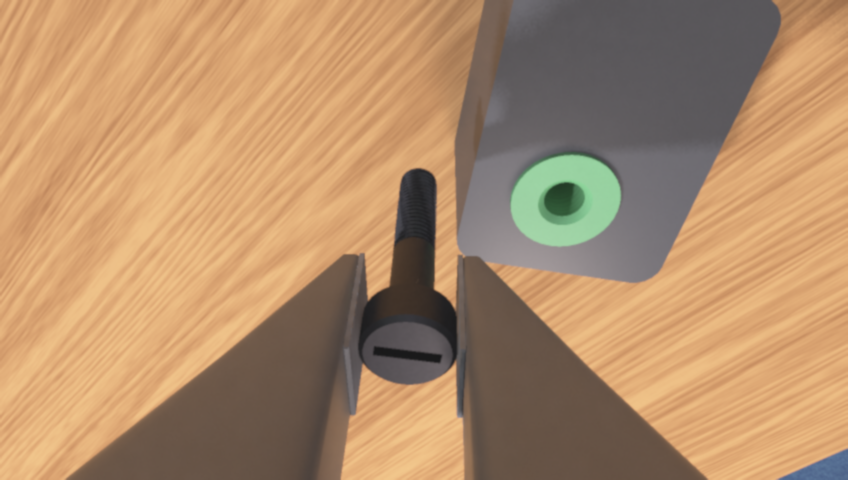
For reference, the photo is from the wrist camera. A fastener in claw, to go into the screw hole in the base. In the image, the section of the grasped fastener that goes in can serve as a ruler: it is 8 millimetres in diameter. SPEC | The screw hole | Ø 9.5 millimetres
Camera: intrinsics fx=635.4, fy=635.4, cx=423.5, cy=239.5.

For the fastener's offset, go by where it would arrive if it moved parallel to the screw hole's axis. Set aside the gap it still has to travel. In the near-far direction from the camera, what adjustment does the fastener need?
Move it farther from the camera.
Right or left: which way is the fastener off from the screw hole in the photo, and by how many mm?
Left, 32 mm
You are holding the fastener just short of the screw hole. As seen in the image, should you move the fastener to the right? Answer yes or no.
Yes
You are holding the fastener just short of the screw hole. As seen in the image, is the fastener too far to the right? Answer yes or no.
No
